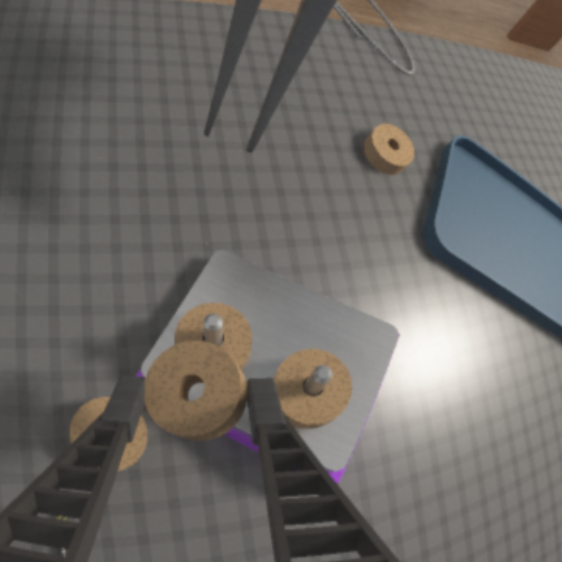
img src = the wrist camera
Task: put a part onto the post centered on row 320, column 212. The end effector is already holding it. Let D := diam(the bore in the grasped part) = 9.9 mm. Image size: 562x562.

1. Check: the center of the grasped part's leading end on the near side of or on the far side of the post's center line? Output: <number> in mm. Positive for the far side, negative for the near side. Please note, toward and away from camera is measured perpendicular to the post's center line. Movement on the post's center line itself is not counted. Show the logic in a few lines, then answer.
Leading end at (201, 395), post at (212, 320)
Gap along the axis ≈ 7.2 mm
Pushed straight on, it lands at (201, 399)
Its miss has a component of 77.7 px to the near side
Scale that way ≈ 2.37 px/mm
Offset = 77.7 / 2.37 = 32.8 mm
=> -32.8
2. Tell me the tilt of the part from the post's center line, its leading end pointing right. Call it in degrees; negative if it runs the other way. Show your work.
Leading end at (201, 395)
10 mm back along its center line: (193, 389)
If it were straight, that would be at (200, 389)
The difference has a component of 6.9 px left
At about 2.86 px/mm, that's 6.9 / 2.86 = 2.4 mm
Its rear end leans asin(2.4 / 10) = 14° that way, so its leading end points right
=> 14
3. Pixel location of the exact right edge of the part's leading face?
(247, 389)
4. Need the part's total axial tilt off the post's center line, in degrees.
14 degrees
